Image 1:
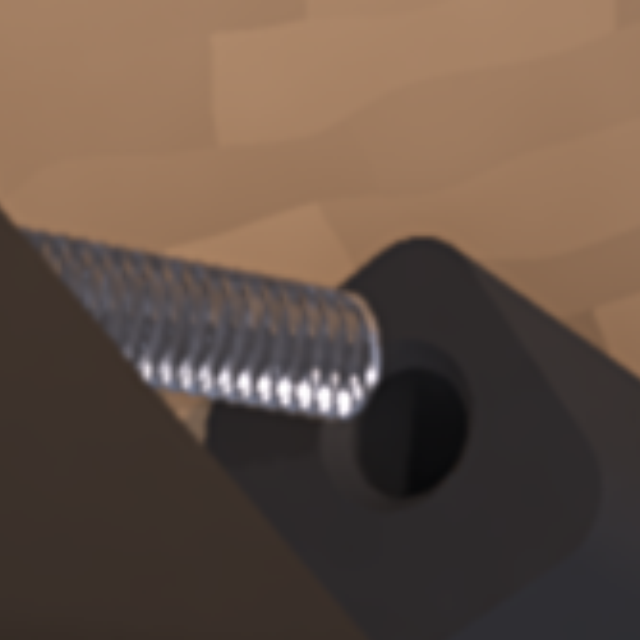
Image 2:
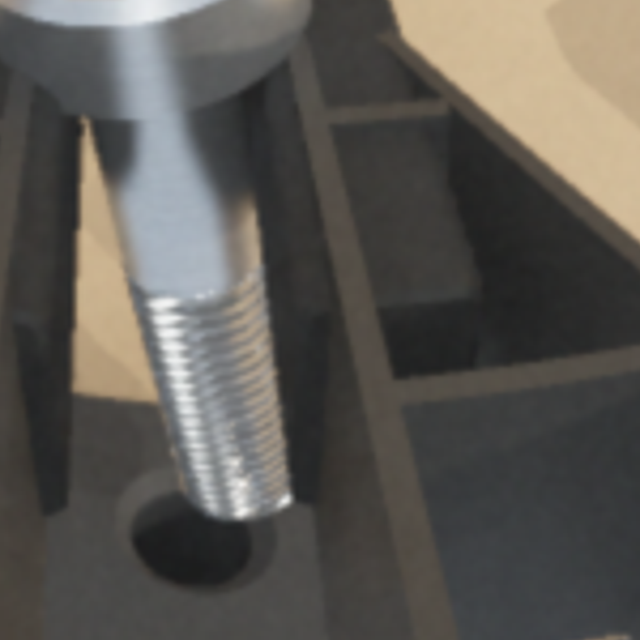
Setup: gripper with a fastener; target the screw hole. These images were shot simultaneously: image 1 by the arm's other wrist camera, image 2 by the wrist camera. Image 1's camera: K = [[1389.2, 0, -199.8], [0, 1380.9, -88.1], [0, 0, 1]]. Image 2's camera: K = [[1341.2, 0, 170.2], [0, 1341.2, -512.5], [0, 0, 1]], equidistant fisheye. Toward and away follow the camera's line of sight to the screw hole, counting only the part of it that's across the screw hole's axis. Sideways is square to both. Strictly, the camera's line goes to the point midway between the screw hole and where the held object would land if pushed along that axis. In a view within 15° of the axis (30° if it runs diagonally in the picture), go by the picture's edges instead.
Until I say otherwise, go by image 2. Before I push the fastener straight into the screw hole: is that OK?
No. Swing the fastener's tail end 19° to the right and 10° away from the viewer, pivoting on its leading end. Move the fastener 1.7 mm to the left and 2.2 mm toward the viewer. Then push it straight in.
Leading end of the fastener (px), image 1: (342, 355)
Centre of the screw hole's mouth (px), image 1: (393, 422)
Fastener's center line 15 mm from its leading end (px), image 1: (195, 327)
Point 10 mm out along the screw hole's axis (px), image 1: (321, 377)
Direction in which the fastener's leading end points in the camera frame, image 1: [0.95, 0.23, 0.19]
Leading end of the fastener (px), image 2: (242, 474)
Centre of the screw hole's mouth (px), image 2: (196, 528)
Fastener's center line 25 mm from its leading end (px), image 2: (211, 327)
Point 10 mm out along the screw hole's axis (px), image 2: (221, 478)
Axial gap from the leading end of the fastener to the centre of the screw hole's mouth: 9.0 mm
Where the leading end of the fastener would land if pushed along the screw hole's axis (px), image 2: (219, 520)
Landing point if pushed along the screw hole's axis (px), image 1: (407, 396)
